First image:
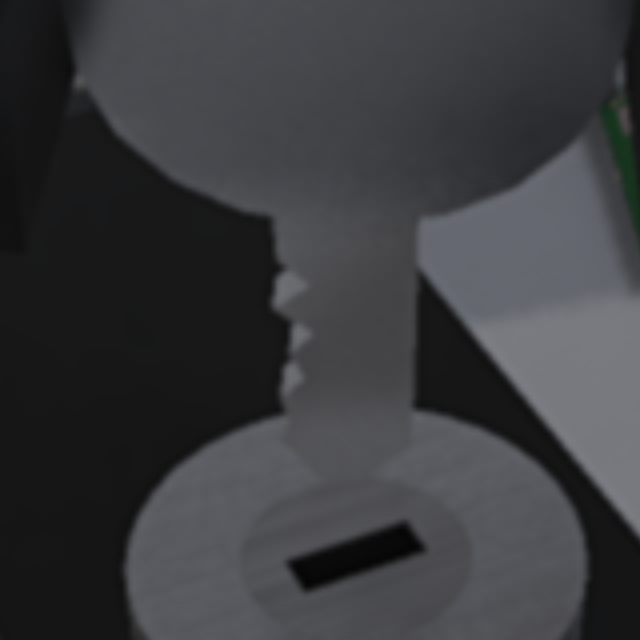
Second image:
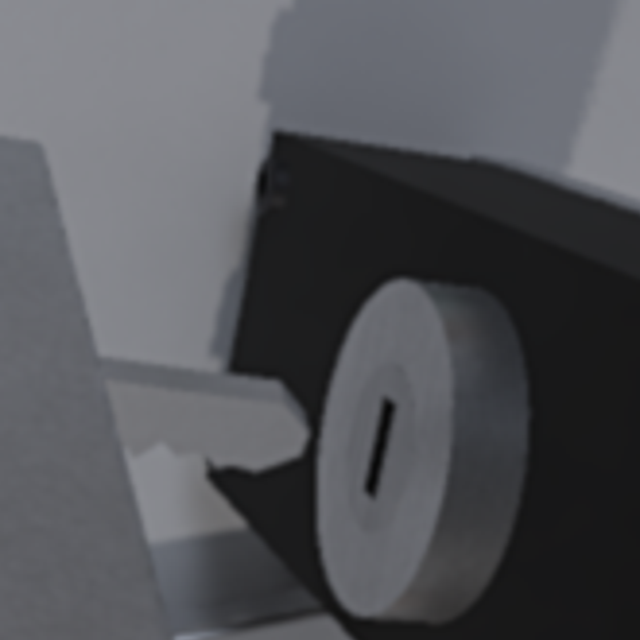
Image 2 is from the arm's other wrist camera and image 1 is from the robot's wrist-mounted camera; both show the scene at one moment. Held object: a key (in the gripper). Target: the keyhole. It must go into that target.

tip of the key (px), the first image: [343, 465]
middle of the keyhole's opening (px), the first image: [356, 556]
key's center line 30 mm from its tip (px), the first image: [346, 33]
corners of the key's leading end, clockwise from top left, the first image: [324, 448], [364, 449], [362, 482], [321, 480]
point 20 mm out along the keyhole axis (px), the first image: [354, 304]
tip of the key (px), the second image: [301, 433]
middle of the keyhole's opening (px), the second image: [380, 447]
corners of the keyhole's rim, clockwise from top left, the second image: [383, 394], [397, 404], [376, 501], [363, 490]
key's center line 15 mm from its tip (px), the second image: [121, 409]
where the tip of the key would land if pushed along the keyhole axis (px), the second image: [372, 441]
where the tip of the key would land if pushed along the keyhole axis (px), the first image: [343, 536]
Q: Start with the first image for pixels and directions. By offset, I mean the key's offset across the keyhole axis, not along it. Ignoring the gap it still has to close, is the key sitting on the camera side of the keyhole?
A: No
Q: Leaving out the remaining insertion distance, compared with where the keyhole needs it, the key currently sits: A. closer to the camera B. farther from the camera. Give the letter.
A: B
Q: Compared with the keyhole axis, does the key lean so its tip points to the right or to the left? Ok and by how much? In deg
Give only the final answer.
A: left, 1 degree
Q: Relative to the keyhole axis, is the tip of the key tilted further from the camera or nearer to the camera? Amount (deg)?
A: 0 degrees
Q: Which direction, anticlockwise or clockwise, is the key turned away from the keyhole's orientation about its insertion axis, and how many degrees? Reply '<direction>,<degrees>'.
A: clockwise,28
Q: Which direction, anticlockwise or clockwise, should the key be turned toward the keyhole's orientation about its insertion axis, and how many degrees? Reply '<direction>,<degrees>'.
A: anticlockwise,28
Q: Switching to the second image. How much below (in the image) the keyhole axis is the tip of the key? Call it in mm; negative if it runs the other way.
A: 0
